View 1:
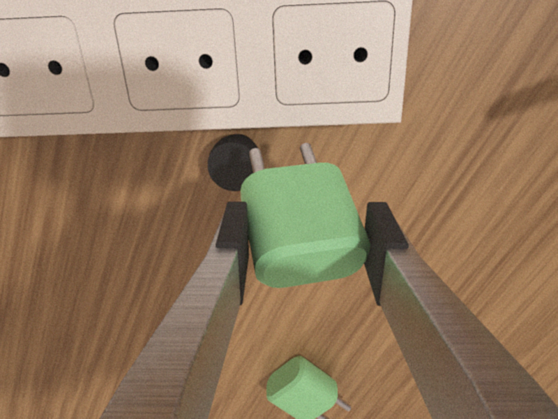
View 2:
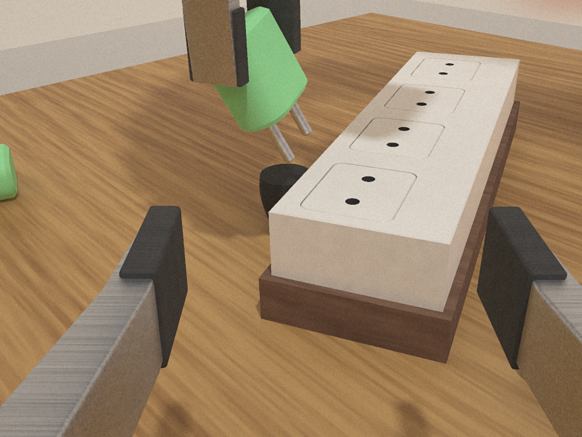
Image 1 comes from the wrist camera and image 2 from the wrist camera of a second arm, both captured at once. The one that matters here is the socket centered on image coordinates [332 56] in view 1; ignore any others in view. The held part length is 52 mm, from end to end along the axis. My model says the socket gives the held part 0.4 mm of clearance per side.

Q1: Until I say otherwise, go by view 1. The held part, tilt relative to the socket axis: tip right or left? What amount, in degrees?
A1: Left, 12.3 degrees
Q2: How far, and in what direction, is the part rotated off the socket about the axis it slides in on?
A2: 2.5 degrees clockwise
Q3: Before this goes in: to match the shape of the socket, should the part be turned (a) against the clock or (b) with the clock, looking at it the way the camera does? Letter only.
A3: a
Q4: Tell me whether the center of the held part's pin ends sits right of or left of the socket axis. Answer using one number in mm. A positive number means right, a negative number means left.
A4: -18
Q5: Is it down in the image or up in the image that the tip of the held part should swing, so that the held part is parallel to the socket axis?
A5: Down
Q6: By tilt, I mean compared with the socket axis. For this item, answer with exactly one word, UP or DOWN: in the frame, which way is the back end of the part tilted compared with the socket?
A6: DOWN
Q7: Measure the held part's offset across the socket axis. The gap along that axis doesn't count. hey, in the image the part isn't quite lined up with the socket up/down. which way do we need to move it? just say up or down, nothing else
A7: up
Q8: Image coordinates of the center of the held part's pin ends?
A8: [280, 149]
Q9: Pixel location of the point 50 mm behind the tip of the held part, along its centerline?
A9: [313, 263]
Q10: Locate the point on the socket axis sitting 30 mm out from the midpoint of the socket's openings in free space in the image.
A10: [343, 68]
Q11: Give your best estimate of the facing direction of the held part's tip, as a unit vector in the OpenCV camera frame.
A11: [-0.20, -0.76, 0.62]
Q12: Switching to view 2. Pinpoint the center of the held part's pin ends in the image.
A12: [299, 146]
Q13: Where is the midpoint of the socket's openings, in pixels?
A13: [360, 189]
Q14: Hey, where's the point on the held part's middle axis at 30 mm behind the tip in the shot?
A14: [261, 80]
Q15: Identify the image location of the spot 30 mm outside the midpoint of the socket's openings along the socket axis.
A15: [363, 108]
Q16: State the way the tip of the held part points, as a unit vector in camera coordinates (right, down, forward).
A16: [0.48, 0.76, 0.45]
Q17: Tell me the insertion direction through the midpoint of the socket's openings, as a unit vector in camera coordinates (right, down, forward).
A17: [0.02, 0.88, 0.48]
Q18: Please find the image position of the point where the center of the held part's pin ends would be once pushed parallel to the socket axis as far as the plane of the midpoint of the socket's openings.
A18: [299, 157]
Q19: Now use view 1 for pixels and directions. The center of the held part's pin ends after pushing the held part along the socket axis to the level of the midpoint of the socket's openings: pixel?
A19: [280, 145]
